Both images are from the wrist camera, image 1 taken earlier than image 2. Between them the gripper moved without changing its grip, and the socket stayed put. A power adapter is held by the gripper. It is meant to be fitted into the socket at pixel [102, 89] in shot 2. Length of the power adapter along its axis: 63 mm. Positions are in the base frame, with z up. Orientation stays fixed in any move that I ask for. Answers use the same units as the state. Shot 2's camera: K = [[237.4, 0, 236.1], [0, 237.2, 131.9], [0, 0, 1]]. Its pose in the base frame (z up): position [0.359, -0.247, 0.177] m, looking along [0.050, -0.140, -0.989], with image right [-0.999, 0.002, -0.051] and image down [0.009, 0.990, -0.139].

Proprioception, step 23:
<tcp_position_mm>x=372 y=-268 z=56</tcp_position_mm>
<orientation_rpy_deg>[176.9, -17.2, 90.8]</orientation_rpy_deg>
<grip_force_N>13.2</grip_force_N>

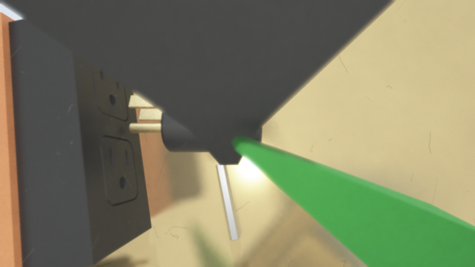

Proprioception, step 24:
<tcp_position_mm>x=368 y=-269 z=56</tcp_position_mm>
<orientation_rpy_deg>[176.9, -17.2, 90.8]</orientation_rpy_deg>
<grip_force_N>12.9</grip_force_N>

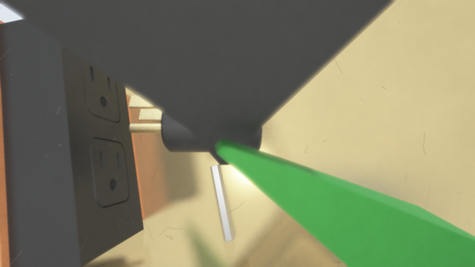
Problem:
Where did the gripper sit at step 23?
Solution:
x=372 y=-268 z=56

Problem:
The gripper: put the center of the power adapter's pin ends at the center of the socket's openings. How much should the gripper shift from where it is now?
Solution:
x=10 y=-11 z=11

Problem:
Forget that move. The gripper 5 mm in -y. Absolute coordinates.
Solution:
x=368 y=-274 z=56
